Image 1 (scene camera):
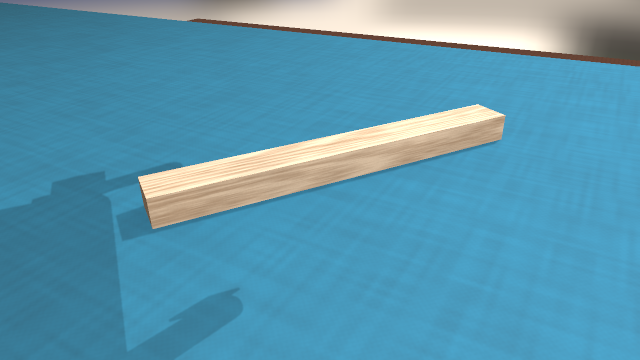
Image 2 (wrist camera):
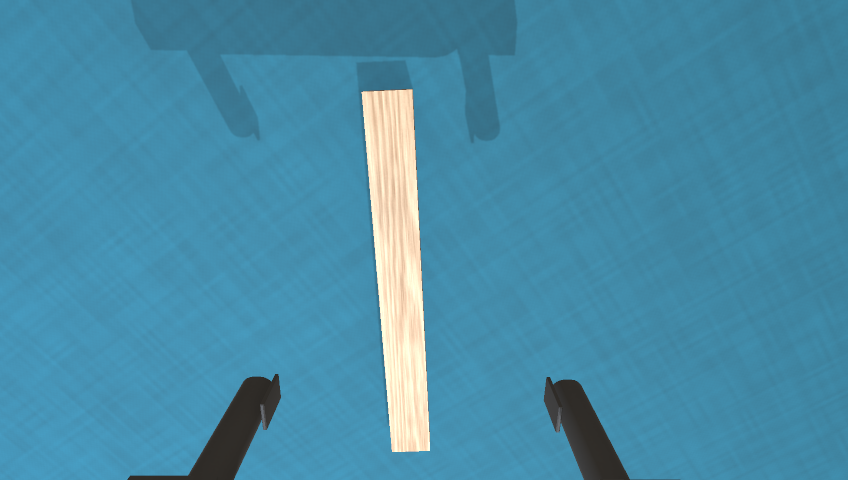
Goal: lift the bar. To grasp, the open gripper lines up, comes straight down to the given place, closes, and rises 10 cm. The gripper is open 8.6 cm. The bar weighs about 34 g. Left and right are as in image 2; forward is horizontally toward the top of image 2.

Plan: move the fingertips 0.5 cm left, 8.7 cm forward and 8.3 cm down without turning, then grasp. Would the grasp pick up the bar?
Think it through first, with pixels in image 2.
Open fingertips: (304, 96) and (502, 99)
Their height above the table: 0.7 cm
Way in: clear.
The fingers overlap it by 0.8 cm from their tips.
Width at the pads: 2.0 cm
Once gripped, the pads press on it head-on.
Weight: about 34 g
Center of mass: (401, 290), 9.2 cm horizontally from the middle of where it's gripped
The pads can hold that.
Answer: Yes
